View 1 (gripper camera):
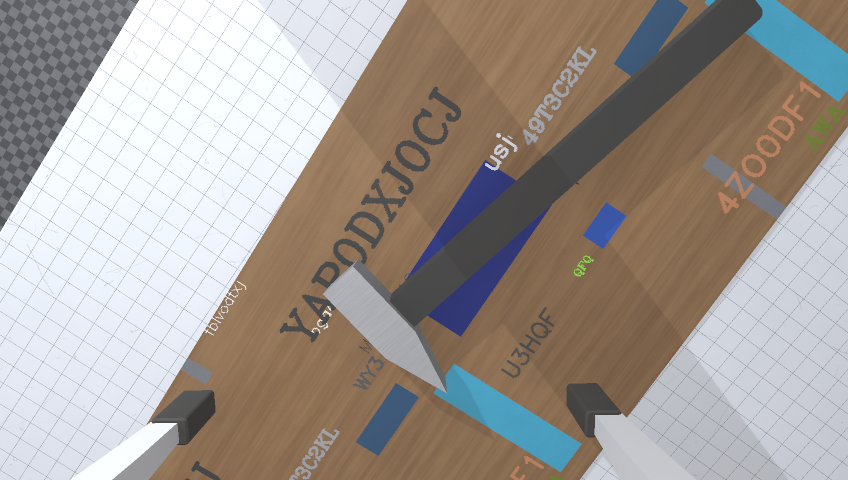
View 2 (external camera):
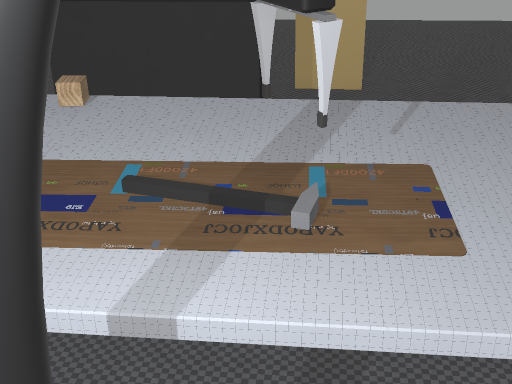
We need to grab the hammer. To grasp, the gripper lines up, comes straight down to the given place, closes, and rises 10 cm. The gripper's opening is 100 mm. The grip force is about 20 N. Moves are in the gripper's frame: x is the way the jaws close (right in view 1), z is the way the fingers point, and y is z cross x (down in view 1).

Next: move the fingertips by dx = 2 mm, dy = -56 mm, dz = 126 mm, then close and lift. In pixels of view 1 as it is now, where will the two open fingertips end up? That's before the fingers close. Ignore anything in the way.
[312, 190] and [500, 187]

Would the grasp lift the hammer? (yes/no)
no
